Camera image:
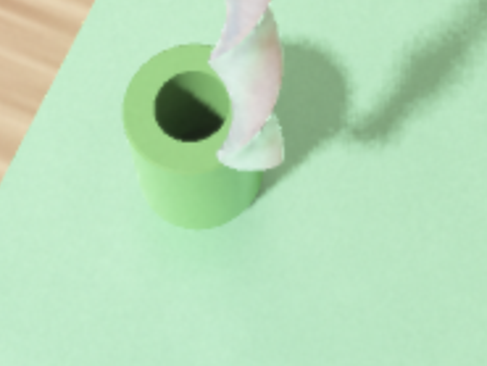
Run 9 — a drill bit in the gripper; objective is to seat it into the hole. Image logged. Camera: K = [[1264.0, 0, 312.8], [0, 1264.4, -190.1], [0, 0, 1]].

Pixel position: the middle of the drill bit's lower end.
[250, 156]
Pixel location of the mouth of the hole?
[191, 106]
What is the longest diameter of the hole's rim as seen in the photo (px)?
76 px
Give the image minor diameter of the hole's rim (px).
70 px
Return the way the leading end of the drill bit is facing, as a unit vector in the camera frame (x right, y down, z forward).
[-0.01, 0.70, 0.72]
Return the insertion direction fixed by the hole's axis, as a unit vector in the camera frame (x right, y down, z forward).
[-0.02, 0.59, 0.81]
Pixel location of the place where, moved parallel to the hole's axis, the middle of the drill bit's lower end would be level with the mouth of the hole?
[251, 169]
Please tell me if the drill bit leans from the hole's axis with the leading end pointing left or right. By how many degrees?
left, 1°
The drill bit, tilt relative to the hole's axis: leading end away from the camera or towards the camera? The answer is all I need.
towards
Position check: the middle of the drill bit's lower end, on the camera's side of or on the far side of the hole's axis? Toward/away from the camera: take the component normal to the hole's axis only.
camera's side
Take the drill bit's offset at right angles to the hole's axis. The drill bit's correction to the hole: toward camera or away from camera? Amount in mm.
Away from camera, 10 mm.
